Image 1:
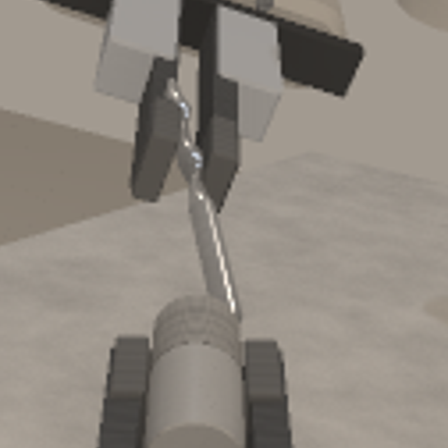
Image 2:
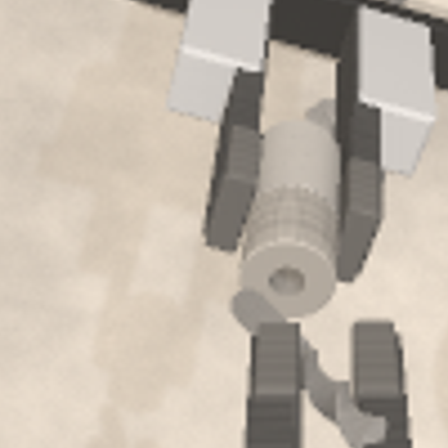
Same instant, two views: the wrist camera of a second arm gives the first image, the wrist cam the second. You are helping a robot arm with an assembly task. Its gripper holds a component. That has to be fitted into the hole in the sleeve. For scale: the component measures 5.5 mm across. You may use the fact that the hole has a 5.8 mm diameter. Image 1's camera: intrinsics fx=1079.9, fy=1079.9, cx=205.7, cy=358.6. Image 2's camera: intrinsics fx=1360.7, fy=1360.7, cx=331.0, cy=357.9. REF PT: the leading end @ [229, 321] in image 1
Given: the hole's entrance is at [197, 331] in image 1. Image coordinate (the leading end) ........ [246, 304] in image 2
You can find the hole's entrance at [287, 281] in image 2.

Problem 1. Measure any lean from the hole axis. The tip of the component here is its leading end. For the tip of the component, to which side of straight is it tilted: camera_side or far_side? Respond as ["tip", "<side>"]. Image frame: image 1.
["tip", "far_side"]
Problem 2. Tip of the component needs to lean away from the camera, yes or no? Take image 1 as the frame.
No
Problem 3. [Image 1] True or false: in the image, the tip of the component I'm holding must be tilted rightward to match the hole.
False
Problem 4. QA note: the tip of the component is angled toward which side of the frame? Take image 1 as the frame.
Right
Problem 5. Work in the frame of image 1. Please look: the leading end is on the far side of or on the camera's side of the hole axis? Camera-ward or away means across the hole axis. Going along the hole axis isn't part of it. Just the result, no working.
far side
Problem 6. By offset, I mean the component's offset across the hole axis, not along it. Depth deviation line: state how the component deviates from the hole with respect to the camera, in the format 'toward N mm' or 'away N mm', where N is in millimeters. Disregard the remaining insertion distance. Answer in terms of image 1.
away 1.9 mm
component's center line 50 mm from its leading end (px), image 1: [182, 124]
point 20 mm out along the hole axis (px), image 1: [197, 278]
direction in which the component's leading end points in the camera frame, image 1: [0.19, 0.85, -0.50]
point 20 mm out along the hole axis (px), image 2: [281, 361]
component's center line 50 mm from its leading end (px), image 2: [343, 407]
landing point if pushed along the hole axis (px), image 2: [249, 280]
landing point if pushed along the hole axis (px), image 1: [229, 339]
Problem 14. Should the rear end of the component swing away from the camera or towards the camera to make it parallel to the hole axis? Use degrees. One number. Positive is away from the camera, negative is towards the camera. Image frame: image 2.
24
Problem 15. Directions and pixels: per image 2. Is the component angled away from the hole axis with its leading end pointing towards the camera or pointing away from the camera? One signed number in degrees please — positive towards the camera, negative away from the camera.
-24
